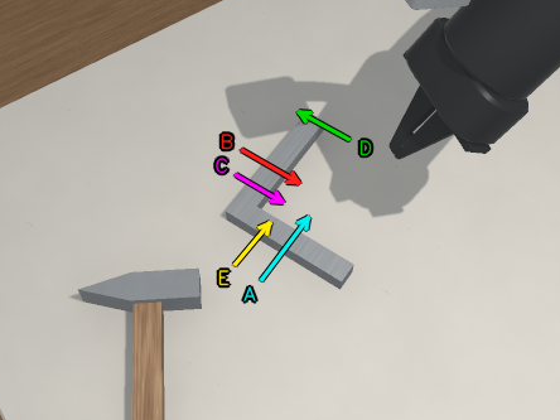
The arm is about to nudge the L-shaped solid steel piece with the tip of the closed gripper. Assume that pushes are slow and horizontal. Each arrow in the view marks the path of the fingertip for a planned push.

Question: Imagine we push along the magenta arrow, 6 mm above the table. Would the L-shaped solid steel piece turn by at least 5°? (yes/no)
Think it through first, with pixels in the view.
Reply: The push goes from [236, 175] to [282, 202].
In the view, it goes mostly right.
The center of mass is at [285, 201].
The push's line passes through the center of mass.
Pushing right, through the center of mass, slides it with almost no turn.
Answer: no
